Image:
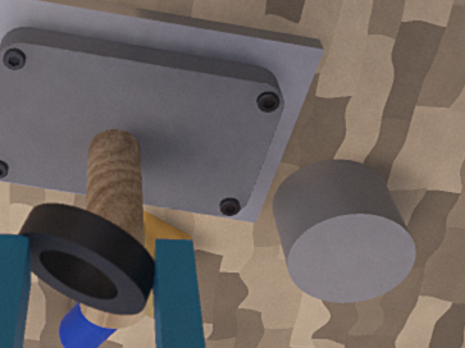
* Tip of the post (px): [113, 306]
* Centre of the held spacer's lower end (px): [92, 244]
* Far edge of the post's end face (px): [113, 328]
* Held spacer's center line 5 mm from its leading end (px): [81, 267]
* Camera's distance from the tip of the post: 18.4 cm
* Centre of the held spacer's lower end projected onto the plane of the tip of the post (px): [94, 196]
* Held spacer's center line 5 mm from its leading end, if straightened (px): [91, 264]

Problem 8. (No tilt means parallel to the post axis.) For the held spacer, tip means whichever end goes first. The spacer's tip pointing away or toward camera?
toward

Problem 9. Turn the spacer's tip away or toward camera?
away

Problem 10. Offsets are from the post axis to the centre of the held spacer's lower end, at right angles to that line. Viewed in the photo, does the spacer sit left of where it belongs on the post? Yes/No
Yes

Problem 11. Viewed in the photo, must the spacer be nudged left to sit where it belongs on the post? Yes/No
No

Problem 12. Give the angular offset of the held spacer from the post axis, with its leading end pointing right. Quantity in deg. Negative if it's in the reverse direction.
22

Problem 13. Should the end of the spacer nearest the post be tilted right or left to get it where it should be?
left

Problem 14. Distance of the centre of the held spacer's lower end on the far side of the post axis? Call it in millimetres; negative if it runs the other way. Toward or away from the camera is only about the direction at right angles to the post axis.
-34.2

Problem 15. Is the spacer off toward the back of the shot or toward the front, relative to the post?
Toward the front
